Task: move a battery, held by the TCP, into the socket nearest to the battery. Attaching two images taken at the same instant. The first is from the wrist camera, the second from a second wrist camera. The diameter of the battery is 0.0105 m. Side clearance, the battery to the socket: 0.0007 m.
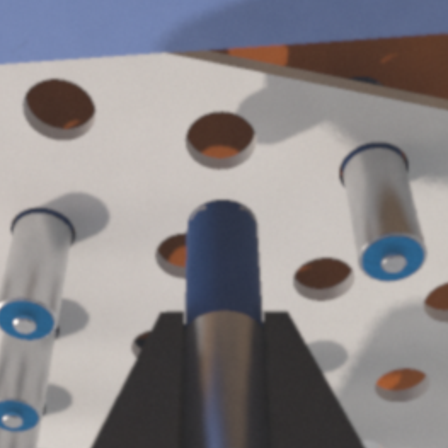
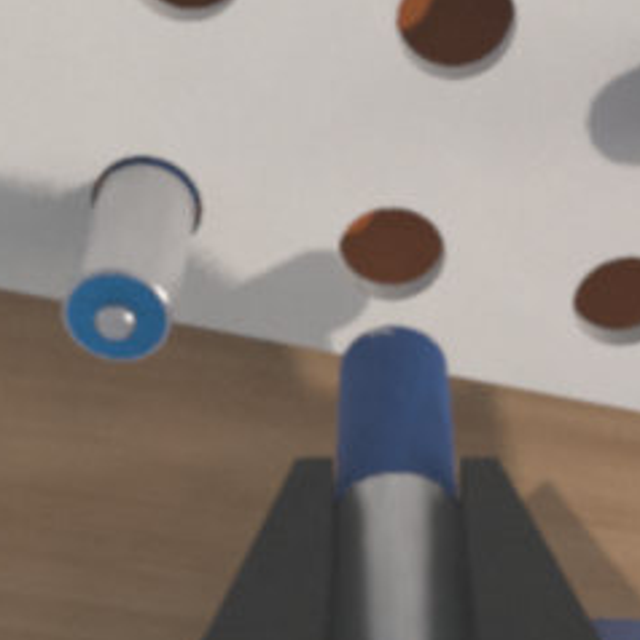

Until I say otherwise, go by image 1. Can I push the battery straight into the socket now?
Yes. It's lined up and straight, so push it straight in.
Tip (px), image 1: (222, 224)
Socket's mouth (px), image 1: (220, 141)
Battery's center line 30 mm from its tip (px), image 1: (224, 382)
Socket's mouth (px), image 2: (391, 255)
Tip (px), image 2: (393, 368)
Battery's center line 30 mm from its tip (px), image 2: (397, 582)
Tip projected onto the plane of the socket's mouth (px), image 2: (391, 256)
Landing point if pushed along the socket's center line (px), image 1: (220, 140)
